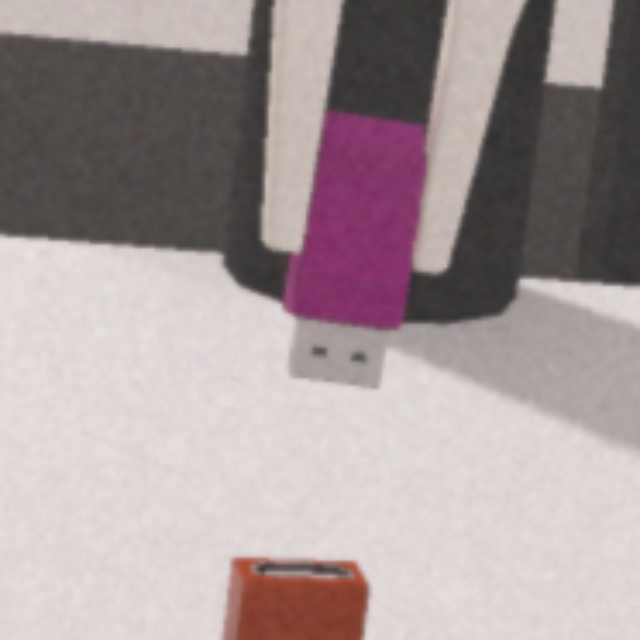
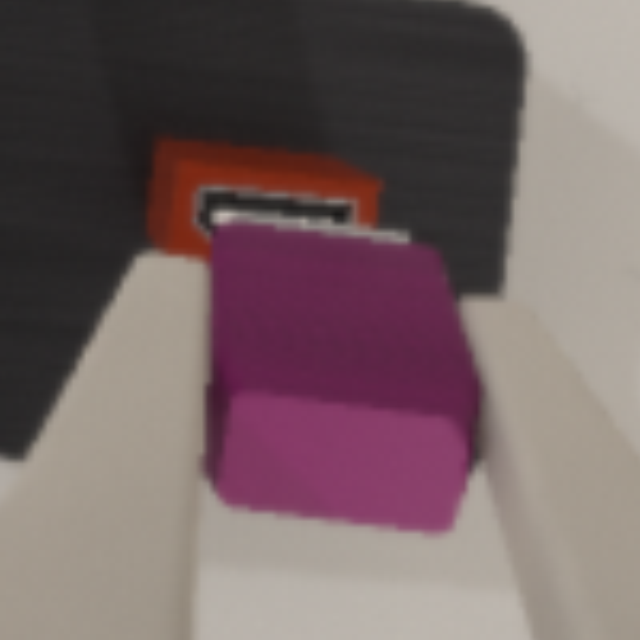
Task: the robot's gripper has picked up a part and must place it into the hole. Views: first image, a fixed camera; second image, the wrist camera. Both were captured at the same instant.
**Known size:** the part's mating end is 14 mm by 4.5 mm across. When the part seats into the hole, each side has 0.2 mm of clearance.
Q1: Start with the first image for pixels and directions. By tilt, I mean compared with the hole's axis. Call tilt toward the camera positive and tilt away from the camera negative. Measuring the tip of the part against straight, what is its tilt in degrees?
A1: +12.4°

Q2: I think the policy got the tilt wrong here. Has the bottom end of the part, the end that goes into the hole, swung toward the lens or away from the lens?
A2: toward

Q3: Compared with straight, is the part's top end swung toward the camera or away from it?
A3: The top end is swung away from the camera.

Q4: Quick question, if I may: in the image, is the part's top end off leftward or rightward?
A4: It is off 2.2° rightward.

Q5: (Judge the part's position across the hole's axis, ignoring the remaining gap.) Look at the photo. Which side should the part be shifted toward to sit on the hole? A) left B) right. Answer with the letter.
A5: A

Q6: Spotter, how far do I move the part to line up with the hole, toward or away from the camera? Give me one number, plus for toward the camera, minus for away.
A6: -1.2 mm
